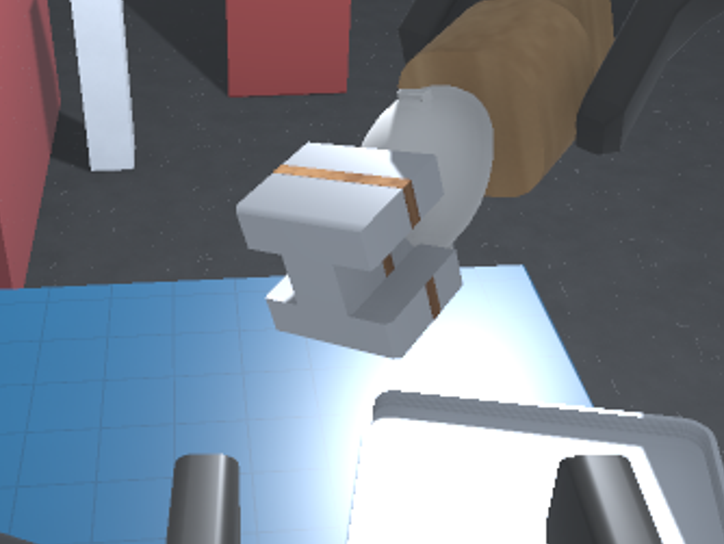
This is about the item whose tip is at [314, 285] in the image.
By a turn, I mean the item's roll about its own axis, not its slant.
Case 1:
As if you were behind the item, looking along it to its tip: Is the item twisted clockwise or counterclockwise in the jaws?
Clockwise
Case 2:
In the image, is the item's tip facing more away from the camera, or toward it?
Toward
